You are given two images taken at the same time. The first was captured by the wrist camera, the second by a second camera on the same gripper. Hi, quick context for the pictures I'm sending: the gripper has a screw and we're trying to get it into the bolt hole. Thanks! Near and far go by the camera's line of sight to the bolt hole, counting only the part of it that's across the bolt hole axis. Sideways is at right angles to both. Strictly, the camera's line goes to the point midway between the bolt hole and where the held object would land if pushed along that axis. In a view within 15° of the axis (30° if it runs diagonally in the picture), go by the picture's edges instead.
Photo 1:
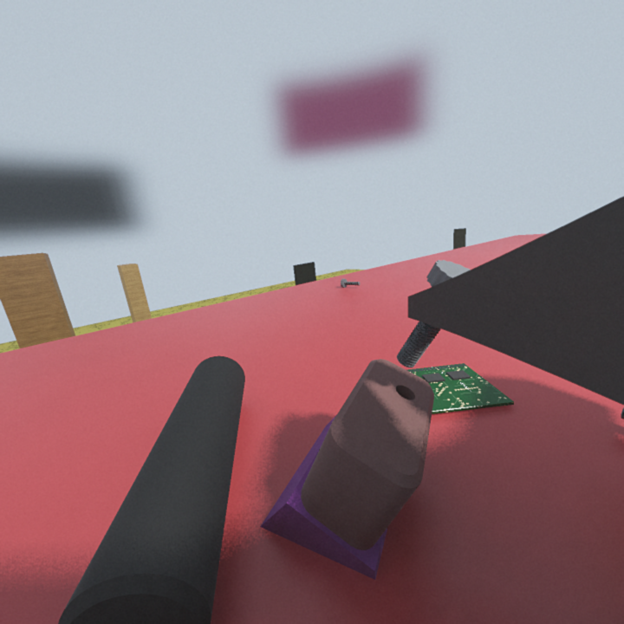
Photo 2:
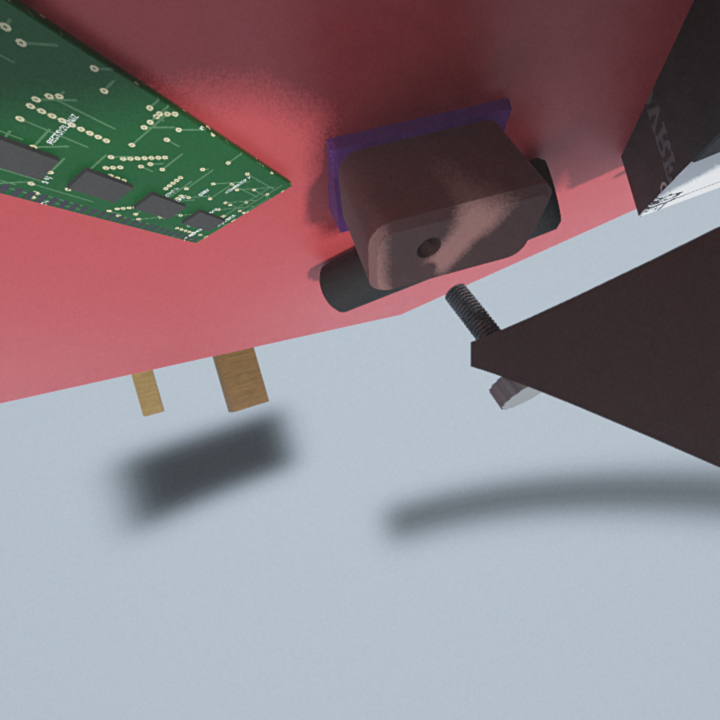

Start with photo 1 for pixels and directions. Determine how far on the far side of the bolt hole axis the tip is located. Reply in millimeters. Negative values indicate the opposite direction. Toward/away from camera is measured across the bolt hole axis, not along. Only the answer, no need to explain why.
-3.4

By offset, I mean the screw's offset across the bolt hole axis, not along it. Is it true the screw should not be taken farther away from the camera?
No

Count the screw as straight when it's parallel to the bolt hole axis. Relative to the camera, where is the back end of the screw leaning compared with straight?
Toward the camera

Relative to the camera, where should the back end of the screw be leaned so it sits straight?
Away from the camera
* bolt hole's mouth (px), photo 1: x=405, y=392
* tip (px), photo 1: x=405, y=360
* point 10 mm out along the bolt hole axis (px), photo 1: x=419, y=368
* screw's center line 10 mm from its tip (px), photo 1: x=422, y=336
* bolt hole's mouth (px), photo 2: x=429, y=248
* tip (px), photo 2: x=454, y=291
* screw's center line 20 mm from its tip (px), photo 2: x=503, y=353
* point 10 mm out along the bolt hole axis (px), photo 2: x=444, y=277
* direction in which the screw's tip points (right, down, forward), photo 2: [-0.40, -0.78, 0.48]
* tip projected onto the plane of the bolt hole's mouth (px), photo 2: x=437, y=258
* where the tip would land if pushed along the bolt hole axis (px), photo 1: x=389, y=389
